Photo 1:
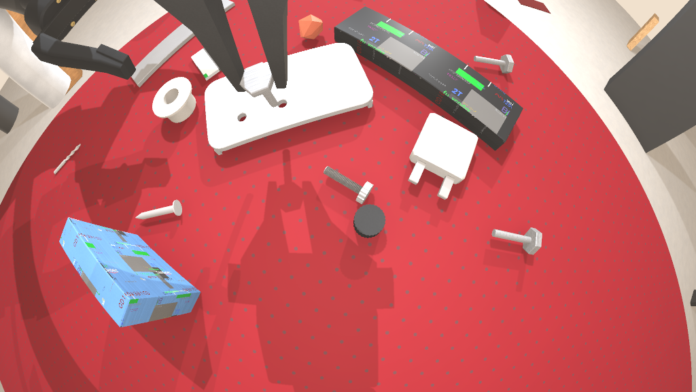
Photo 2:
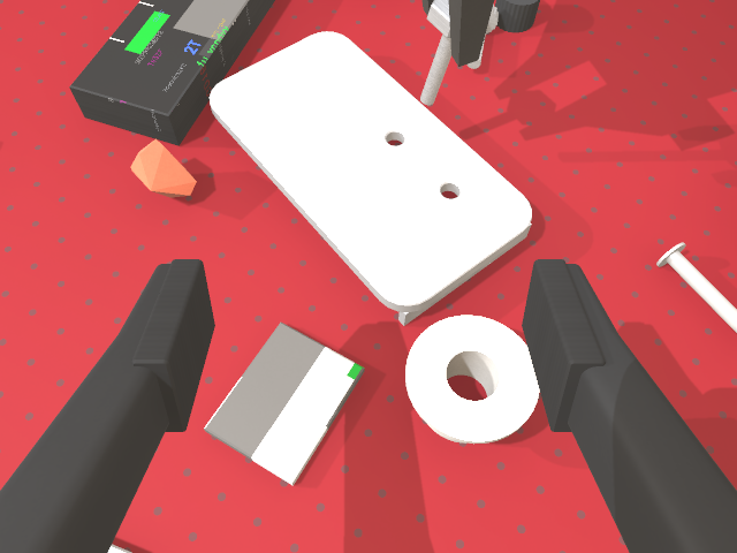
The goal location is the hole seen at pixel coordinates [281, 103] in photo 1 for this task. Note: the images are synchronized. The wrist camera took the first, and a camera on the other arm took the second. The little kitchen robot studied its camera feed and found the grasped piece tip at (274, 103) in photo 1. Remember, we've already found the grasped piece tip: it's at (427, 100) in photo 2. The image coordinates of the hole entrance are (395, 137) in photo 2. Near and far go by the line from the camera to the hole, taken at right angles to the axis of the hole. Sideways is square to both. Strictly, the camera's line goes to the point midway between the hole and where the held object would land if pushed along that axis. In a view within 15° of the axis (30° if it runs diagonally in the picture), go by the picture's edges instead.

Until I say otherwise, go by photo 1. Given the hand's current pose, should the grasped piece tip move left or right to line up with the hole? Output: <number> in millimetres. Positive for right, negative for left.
5.0
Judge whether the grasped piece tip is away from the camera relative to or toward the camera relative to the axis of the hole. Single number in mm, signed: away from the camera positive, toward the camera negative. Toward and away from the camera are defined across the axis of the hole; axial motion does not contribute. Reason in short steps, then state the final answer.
Photo 1: lower end at (274, 103), hole at (281, 103)
Photo 2: lower end at (427, 100), hole at (395, 137)
Let g be the gap along the axis, d the offset away from photo 1's camera, and s the offset to the right in photo 1
s ≈ -5.0 mm
In photo 1 it looks 1.7 mm out along the axis: 0.6 g + 0.8 d + 0.02 s = 1.7
In photo 2 it looks 13.9 mm out along the axis: 0.67 g - 0.56 d + 0.49 s = 13.9
Solving: g = 16.2 mm, d = -9.9 mm
Answer: -9.9
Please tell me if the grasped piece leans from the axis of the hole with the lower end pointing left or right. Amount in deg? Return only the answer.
right, 5°
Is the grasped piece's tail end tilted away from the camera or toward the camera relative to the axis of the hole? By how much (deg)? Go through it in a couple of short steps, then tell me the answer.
Lower end at (274, 103)
30 mm back along its center line: (260, 83)
If it were straight, that would be at (262, 74)
The difference has a component of 7.0 px toward the camera
At about 1.28 px/mm, that's 7.0 / 1.28 = 5.5 mm
Its tail end leans asin(5.5 / 30) = 11° that way, so its lower end points away from the camera
Answer: toward, 11°
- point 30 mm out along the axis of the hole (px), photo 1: (272, 77)
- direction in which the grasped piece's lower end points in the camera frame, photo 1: [0.00, 0.06, 1.00]
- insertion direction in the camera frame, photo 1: [0.00, 0.26, 0.97]
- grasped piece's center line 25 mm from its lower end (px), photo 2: (448, 41)
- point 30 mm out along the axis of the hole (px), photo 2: (400, 76)
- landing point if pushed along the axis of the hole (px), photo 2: (423, 131)
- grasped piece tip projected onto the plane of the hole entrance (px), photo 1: (279, 116)
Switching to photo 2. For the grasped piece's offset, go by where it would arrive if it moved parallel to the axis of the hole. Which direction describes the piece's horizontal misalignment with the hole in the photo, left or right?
Right
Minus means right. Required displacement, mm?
10.1 mm
